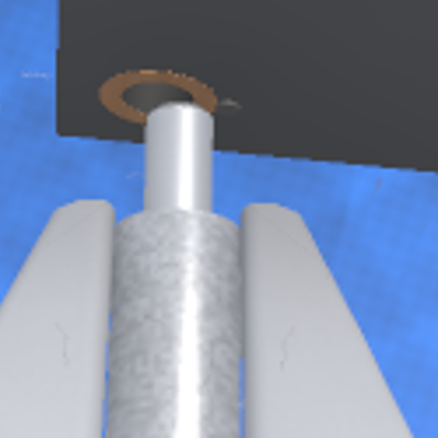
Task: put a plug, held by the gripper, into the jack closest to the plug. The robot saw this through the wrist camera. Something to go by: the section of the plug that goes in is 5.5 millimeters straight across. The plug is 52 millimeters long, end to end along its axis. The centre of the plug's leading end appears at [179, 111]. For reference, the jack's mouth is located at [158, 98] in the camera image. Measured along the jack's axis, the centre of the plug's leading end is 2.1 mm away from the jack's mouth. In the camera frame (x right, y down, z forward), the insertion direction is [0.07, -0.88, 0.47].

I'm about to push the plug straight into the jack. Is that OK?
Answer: Not yet. Tilt the plug's tail end 3.6° to the left, pivoting on its tip. Move the plug 1.9 mm to the left and 2.1 mm further from the camera. Then slide it straight in.

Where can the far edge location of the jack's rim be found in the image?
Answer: [156, 115]

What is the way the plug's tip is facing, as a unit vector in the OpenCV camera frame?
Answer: [0.01, -0.89, 0.45]

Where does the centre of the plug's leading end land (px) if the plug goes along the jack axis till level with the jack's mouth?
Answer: [181, 89]
